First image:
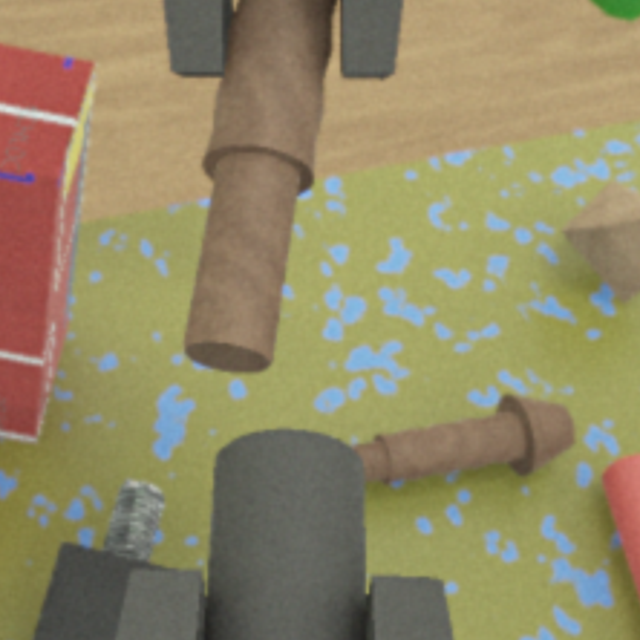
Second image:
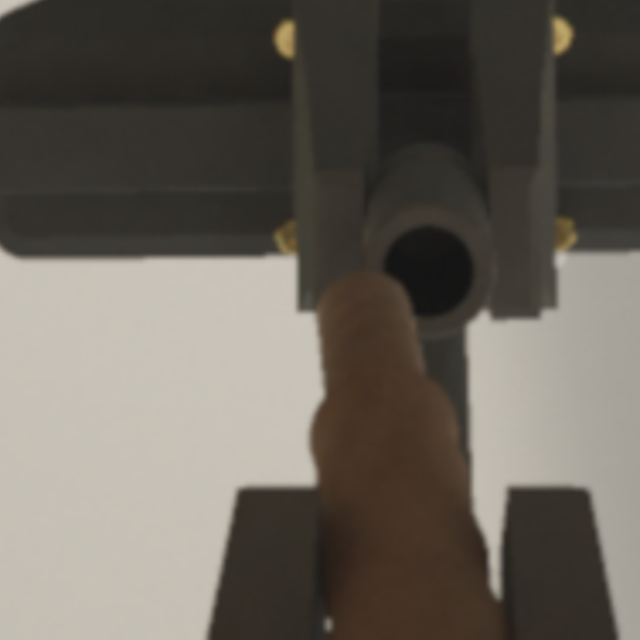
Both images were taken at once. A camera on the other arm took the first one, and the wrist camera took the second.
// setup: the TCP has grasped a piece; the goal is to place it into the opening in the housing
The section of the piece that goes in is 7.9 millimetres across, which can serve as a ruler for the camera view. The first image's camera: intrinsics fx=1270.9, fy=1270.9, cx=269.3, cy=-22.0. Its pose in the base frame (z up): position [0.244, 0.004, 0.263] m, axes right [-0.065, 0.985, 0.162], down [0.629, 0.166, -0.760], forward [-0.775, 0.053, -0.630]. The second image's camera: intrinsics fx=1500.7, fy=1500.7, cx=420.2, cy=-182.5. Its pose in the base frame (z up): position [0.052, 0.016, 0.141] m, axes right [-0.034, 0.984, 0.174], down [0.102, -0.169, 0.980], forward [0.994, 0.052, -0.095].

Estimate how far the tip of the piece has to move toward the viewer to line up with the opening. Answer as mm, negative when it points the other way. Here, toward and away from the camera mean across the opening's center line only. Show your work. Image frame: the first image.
The first image: tip at (227, 358), opening at (289, 461)
The second image: tip at (363, 313), opening at (428, 271)
Let g be the gap along the axis, d the offset away from the first image's camera, and s the offset to the right in the first image
s ≈ -5.5 mm
In the first image it looks 8.1 mm out along the axis: 0.91 g - 0.42 d - 0.01 s = 8.1
In the second image it looks 3.2 mm out along the axis: 0.28 g - 0.96 d - 0.01 s = 3.2
Solving: g = 8.5 mm, d = -0.8 mm
Final answer: -0.8
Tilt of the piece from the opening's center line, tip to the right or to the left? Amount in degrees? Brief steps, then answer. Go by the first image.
Tip at (227, 358)
30 mm back along its center line: (276, 63)
If it were straight, that would be at (243, 91)
The difference has a component of 32.1 px to the right
At about 9.89 px/mm, that's 32.1 / 9.89 = 3.2 mm
Its tail end leans asin(3.2 / 30) = 6° that way, so its tip points to the left
Final answer: Left, 6°
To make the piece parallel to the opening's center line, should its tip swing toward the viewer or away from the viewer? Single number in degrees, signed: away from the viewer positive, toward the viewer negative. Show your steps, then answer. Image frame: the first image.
Tip at (227, 358)
30 mm back along its center line: (276, 63)
If it were straight, that would be at (243, 91)
The difference has a component of 34.5 px toward the viewer
At about 6.51 px/mm, that's 34.5 / 6.51 = 5.3 mm
Its tail end leans asin(5.3 / 30) = 10° that way, so its tip points away from the viewer
Final answer: -10
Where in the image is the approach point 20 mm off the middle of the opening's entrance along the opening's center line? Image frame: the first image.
(293, 251)
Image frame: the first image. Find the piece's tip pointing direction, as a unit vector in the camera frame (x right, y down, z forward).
[-0.14, 0.81, -0.57]
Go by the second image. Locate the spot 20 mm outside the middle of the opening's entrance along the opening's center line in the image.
(430, 349)
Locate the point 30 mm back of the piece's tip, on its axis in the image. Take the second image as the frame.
(401, 544)
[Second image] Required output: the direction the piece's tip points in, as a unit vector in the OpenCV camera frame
[-0.12, -0.17, 0.98]
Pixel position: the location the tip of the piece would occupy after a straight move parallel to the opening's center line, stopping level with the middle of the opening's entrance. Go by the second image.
(366, 282)
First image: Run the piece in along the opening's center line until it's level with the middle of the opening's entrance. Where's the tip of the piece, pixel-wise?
(221, 453)
